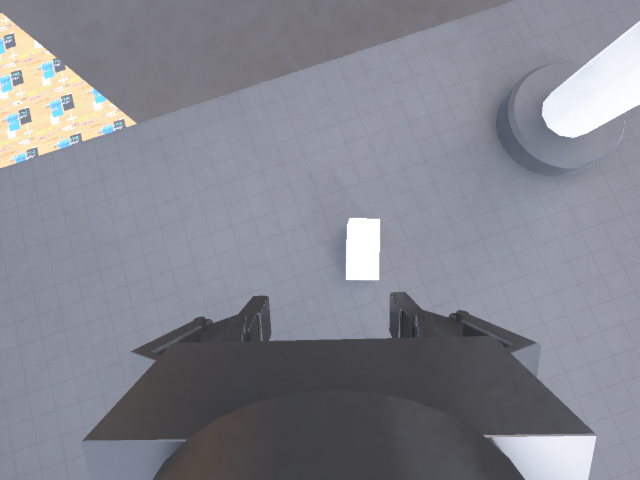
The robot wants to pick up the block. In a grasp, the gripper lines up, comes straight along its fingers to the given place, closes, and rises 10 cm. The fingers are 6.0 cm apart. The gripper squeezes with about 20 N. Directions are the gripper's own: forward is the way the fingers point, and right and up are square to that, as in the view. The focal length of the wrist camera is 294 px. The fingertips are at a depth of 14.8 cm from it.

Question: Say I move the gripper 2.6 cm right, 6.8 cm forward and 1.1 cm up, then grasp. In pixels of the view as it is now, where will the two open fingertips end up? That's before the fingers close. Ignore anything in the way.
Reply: [322, 256] and [405, 254]

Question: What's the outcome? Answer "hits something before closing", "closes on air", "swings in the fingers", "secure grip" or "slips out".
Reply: secure grip
